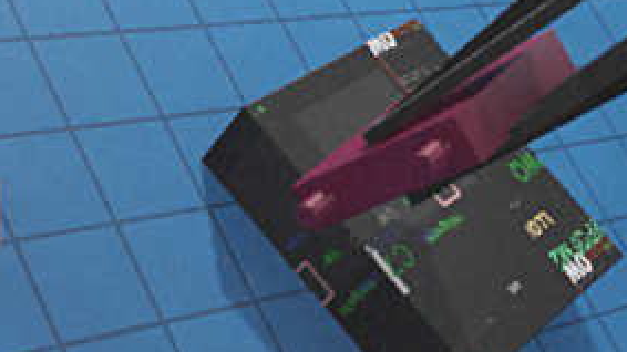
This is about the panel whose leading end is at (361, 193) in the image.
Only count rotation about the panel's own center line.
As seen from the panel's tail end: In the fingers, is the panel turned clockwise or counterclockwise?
counterclockwise

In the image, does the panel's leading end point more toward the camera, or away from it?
toward

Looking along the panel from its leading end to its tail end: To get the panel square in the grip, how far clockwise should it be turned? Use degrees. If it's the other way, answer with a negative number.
-6
